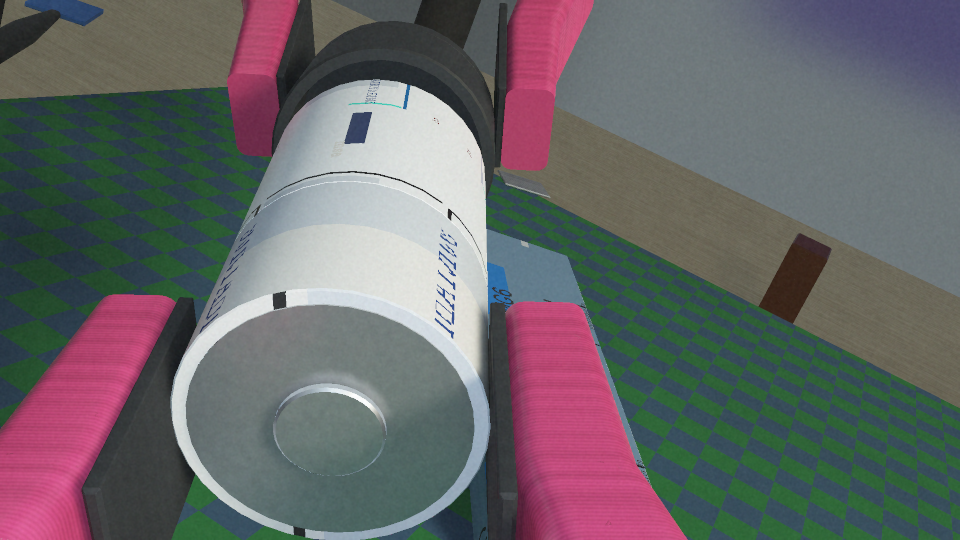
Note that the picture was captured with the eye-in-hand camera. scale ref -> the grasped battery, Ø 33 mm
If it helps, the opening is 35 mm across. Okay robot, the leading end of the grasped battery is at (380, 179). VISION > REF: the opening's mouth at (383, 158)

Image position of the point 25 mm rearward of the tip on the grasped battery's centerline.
(364, 257)
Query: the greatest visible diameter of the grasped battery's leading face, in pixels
211 px
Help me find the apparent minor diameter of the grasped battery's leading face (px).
189 px
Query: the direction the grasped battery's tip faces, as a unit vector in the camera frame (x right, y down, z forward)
[0.00, -0.50, 0.87]
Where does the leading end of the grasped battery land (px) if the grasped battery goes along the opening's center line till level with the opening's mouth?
(391, 142)
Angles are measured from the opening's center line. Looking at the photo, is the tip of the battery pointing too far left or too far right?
It's pointing too far left.
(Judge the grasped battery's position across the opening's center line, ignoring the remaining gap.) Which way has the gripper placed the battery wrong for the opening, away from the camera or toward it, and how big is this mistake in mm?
Toward the camera, 3.3 mm.
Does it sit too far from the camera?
No.
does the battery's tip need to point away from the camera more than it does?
yes
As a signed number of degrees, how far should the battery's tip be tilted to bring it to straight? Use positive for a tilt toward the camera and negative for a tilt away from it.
-5°
